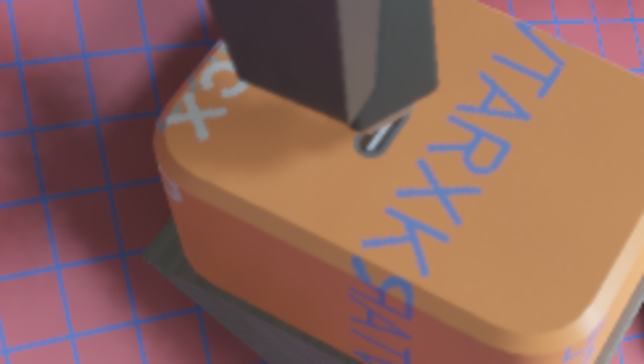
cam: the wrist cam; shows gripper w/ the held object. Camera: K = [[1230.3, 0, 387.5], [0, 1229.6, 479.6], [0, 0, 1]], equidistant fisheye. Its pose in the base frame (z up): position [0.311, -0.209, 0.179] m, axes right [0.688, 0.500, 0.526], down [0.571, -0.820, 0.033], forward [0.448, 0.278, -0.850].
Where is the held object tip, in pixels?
(386, 116)
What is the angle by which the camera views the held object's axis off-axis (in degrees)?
30 degrees
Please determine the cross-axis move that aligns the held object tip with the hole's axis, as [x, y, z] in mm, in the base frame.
[-1.4, 1.7, -1.0]
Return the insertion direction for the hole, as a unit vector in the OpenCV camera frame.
[0.00, 0.32, 0.95]
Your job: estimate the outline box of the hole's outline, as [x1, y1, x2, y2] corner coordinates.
[359, 104, 404, 153]
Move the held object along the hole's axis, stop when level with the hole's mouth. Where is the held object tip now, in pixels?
(386, 142)
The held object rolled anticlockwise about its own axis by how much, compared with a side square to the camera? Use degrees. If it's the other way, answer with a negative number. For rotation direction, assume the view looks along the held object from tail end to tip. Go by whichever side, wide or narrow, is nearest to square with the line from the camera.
+23
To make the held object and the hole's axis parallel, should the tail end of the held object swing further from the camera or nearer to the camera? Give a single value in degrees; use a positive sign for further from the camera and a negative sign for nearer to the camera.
+6
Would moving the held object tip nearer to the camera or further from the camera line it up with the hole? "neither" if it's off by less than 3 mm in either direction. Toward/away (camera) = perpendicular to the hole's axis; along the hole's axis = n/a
neither
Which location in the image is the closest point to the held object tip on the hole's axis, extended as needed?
(381, 102)
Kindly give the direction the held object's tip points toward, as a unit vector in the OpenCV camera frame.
[0.07, 0.21, 0.97]
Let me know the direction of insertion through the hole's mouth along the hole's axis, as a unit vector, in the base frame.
[0.61, 0.00, -0.79]
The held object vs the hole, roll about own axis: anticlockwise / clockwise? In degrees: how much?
Clockwise, 29 degrees
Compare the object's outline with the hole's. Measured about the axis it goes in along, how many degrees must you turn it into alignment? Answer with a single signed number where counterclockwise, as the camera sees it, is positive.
+29 degrees
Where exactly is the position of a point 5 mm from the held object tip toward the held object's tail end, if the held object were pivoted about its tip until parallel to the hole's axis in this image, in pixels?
(386, 93)
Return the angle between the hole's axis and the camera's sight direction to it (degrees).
35 degrees
